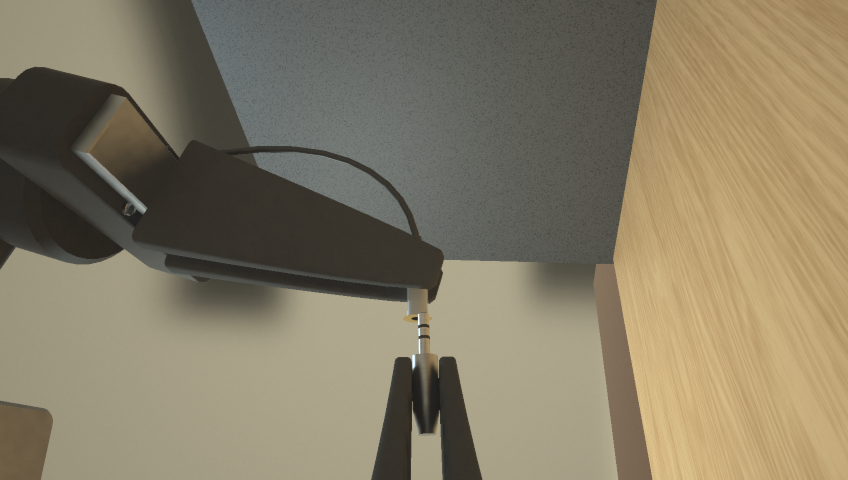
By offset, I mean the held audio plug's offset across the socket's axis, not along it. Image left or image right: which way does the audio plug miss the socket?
Image right
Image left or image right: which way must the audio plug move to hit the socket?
Image left
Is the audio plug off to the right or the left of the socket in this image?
The right
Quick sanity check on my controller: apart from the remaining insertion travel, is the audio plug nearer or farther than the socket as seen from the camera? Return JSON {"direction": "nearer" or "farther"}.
{"direction": "nearer"}
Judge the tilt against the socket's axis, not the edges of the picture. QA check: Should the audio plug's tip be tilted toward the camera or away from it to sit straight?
The tip should be tilted 3° toward the camera.
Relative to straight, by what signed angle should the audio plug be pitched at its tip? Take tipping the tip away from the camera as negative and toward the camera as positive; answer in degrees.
+3°
